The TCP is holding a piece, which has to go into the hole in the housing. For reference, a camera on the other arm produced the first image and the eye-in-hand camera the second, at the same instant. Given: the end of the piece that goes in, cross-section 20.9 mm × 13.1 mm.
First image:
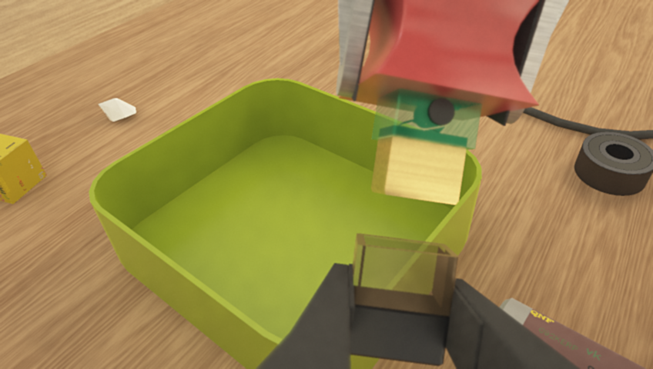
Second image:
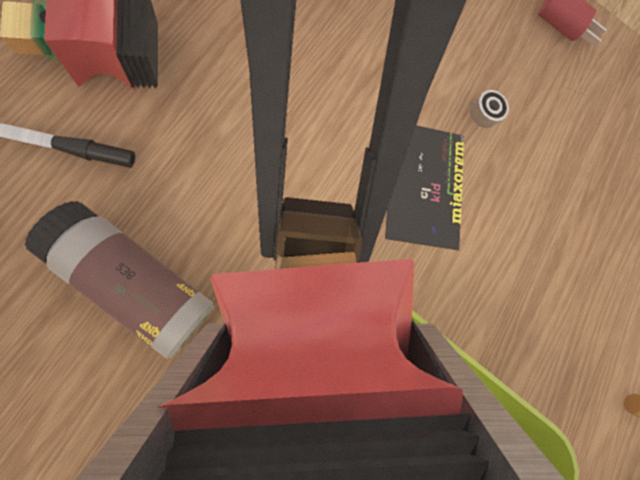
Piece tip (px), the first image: (412, 198)
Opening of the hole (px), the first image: (404, 244)
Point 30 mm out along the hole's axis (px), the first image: (418, 141)
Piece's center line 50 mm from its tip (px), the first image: (439, 19)
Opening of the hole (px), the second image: (317, 261)
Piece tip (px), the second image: (320, 272)
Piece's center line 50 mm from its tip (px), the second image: (320, 433)
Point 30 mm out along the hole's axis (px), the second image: (320, 319)
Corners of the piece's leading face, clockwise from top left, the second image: (283, 257), (352, 252), (354, 286), (289, 291)
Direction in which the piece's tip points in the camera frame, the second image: [0.00, -0.51, 0.86]
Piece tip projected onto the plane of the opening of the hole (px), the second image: (318, 249)
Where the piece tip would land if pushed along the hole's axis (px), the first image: (406, 247)

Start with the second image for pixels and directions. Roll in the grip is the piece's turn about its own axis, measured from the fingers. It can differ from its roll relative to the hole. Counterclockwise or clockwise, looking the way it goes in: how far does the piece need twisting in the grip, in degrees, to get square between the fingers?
clockwise, 5 degrees

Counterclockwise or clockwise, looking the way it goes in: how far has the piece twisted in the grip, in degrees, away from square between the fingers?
counterclockwise, 5 degrees

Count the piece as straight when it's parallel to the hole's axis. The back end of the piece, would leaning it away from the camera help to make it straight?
No

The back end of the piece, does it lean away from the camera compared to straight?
Yes

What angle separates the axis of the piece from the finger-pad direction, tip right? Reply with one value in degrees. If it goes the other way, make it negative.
0

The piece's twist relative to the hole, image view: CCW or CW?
CCW

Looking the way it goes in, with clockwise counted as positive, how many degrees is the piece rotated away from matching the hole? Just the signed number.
-13

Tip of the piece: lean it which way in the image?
Left

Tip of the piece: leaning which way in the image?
Right

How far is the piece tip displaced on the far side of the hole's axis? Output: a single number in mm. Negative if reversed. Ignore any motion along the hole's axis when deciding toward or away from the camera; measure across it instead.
-4

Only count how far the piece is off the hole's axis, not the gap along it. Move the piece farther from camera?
Yes

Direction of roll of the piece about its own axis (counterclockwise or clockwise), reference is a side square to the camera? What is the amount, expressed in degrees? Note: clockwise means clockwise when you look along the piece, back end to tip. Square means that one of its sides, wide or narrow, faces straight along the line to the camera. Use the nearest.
Counterclockwise, 5°
